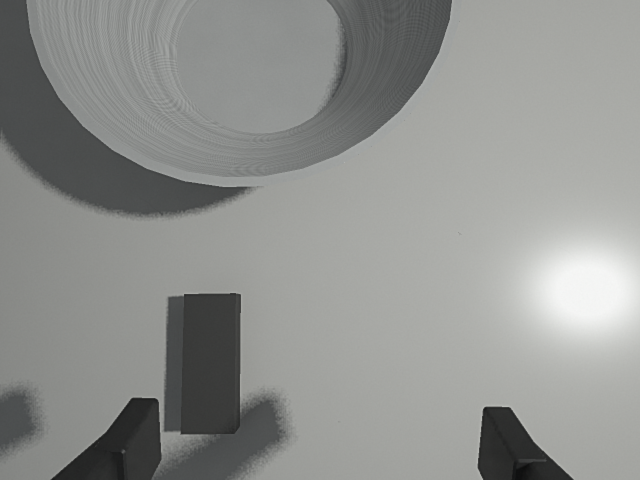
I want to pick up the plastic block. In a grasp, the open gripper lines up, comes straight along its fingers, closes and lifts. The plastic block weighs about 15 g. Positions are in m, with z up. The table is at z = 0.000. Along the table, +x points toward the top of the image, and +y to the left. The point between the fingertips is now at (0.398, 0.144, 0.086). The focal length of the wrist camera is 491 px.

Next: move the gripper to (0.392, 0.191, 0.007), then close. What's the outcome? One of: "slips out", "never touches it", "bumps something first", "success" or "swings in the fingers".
success

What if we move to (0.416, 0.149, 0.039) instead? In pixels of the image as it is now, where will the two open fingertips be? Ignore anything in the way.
(193, 348) and (424, 353)

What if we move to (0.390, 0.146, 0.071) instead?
(170, 447) and (459, 454)
